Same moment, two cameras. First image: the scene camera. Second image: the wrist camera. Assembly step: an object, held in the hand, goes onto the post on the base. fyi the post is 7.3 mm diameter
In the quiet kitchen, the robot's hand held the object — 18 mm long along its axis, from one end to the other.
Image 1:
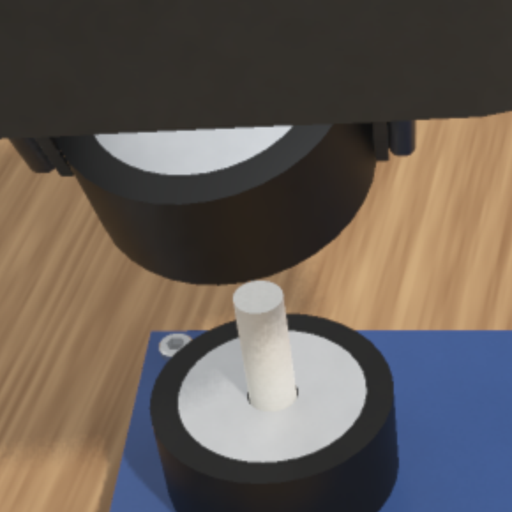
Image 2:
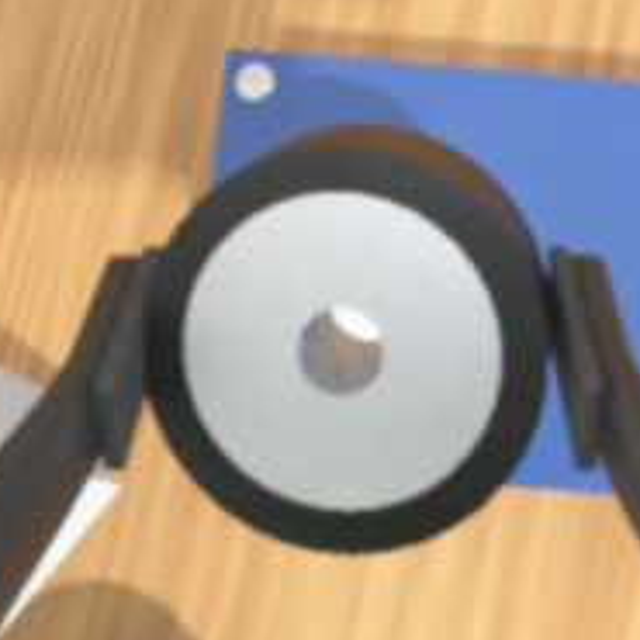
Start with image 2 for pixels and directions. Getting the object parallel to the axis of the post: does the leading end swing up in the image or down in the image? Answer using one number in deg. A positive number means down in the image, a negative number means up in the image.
14.3

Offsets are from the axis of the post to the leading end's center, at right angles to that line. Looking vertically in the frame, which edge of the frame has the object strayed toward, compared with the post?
The bottom edge

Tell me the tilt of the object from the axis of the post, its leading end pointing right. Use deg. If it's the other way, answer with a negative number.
7.4

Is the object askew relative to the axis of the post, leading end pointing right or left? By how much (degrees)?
Right, 7.4°
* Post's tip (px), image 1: (258, 296)
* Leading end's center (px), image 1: (237, 171)
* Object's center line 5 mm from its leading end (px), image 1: (227, 146)
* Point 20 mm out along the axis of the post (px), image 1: (241, 187)
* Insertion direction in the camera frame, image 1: [-0.02, 0.70, 0.72]
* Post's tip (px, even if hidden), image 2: (370, 271)
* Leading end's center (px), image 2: (368, 301)
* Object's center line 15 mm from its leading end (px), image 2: (344, 343)
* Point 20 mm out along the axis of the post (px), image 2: (367, 268)
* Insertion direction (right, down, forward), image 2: [0.00, 0.20, 0.98]
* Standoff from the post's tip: 25.3 mm
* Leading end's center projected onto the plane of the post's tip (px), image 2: (372, 299)
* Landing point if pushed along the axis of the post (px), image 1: (259, 312)
